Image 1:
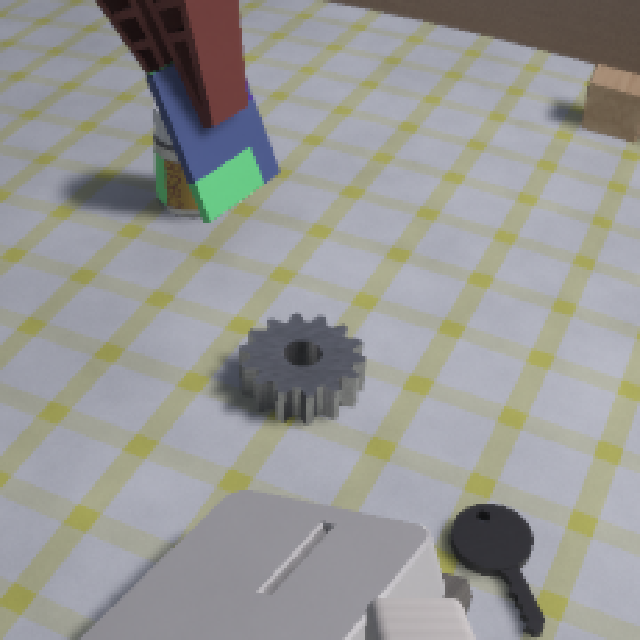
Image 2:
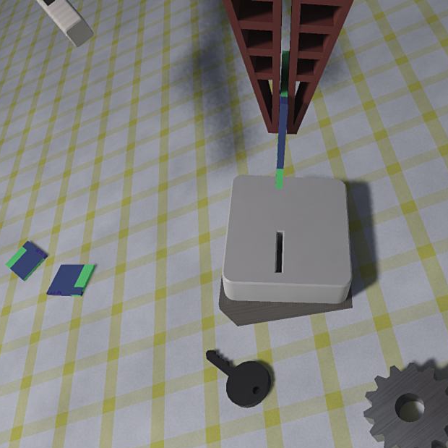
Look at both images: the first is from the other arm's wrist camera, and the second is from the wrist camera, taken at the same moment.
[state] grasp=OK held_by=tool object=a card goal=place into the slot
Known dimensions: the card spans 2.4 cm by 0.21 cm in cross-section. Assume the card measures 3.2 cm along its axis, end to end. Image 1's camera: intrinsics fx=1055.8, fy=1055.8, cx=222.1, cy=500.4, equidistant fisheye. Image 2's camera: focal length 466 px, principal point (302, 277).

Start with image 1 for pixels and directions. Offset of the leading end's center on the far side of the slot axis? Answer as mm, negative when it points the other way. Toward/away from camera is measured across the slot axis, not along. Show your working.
Image 1: leading end at (243, 197), slot at (296, 557)
Image 2: leading end at (279, 161), slot at (279, 251)
Let g be the gap along the axis, d the offset away from image 1's camera, and s the offset to the right in image 1
s ≈ 16.1 mm
In image 1 it looks 72.5 mm out along the axis: 0.81 g + 0.59 d - 0.02 s = 72.5
In image 2 it looks 29.6 mm out along the axis: 0.58 g - 0.55 d - 0.61 s = 29.6
Solving: g = 80.4 mm, d = 13.1 mm
So: 13.1

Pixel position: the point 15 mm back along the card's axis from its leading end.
(218, 131)

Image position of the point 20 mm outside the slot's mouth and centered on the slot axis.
(270, 489)

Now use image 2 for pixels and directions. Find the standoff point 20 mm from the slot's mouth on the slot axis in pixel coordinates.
(280, 226)

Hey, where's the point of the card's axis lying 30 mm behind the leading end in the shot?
(284, 82)

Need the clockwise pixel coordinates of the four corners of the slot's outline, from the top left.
(277, 231), (282, 231), (281, 271), (276, 271)

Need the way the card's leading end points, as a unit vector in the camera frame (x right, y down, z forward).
[-0.09, 0.53, 0.85]

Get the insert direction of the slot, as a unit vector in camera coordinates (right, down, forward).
[-0.06, 0.53, 0.85]

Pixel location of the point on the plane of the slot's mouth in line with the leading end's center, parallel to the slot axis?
(276, 286)

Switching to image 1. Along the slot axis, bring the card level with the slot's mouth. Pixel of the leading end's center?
(350, 504)
